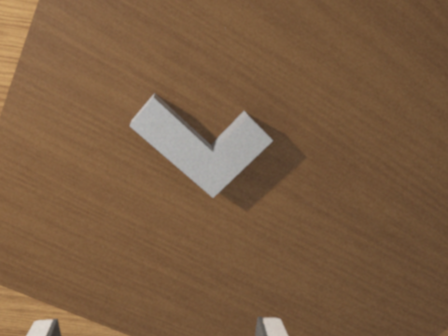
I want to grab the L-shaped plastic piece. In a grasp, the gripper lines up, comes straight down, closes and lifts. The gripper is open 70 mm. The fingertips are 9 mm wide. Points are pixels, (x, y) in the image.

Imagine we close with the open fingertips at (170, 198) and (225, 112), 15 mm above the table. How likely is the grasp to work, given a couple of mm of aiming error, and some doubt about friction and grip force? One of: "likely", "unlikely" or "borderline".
borderline
